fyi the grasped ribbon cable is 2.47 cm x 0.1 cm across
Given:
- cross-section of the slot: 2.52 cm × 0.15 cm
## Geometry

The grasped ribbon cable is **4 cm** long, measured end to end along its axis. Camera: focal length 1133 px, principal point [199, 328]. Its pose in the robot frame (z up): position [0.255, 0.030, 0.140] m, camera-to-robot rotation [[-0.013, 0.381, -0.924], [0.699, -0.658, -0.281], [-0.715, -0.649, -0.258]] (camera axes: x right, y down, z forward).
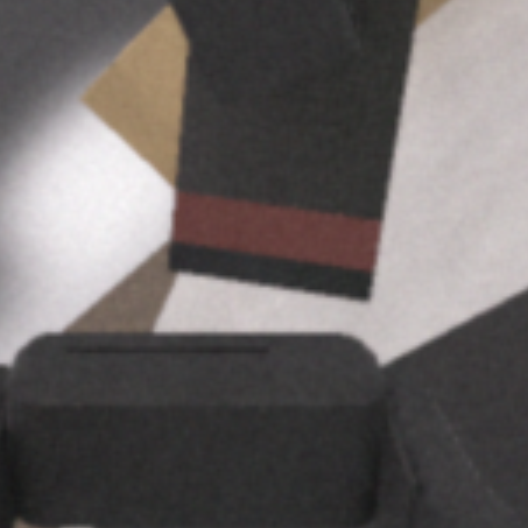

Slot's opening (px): [168, 348]
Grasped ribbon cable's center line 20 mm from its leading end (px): [288, 120]
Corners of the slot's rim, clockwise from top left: [66, 345], [270, 346], [270, 351], [65, 351]
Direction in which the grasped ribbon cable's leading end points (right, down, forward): [-0.09, 0.92, 0.39]
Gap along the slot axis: 8.5 mm
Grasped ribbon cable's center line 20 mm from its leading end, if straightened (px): [273, 122]

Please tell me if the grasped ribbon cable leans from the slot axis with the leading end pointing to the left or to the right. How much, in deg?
Left, 5 degrees

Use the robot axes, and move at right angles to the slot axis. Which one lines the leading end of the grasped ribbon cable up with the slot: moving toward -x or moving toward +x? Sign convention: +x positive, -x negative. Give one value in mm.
+0.2

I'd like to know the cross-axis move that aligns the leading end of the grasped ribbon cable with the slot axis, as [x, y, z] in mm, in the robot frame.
[0.2, -8.3, 8.6]

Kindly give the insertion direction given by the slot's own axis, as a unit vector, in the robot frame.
[-0.05, -0.72, -0.69]

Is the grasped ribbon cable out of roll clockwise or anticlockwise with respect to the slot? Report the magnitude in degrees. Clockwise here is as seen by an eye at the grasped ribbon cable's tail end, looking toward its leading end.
Clockwise, 11 degrees
